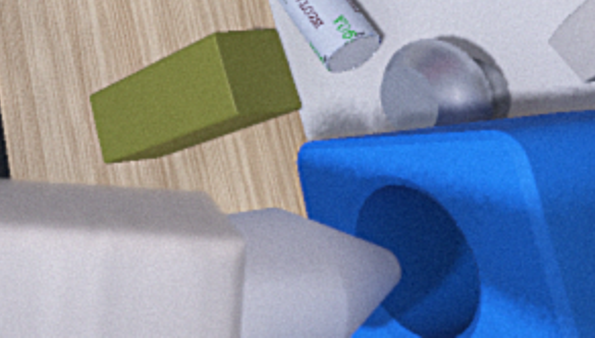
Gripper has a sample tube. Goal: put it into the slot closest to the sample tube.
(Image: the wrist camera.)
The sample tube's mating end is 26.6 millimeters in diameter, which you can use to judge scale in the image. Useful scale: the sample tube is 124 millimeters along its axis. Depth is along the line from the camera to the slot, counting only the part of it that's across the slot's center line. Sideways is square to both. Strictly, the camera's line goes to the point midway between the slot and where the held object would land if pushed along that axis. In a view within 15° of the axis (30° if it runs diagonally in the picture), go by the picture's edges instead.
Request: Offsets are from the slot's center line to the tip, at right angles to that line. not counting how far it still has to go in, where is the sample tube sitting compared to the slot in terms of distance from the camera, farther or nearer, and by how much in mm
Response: farther, 3.8 mm

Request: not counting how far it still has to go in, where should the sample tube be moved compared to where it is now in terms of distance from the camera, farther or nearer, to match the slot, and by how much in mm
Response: nearer, 3.8 mm
